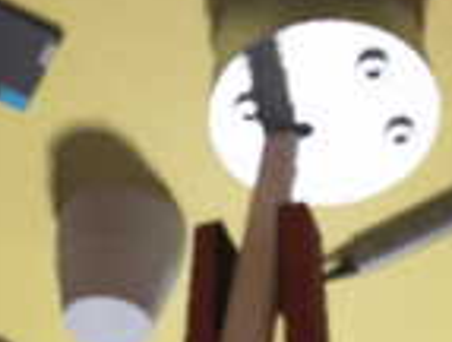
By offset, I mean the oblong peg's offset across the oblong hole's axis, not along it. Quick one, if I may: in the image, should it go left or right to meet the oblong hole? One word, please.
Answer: right
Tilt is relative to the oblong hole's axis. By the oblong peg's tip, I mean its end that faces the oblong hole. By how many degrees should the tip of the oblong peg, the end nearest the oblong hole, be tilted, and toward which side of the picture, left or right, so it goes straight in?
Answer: 7° to the left
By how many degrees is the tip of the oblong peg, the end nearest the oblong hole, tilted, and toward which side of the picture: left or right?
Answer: 7° to the right
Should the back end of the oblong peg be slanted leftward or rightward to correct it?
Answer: It should be slanted rightward.
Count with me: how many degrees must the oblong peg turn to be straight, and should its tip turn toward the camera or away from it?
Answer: 4 degrees, toward the camera.
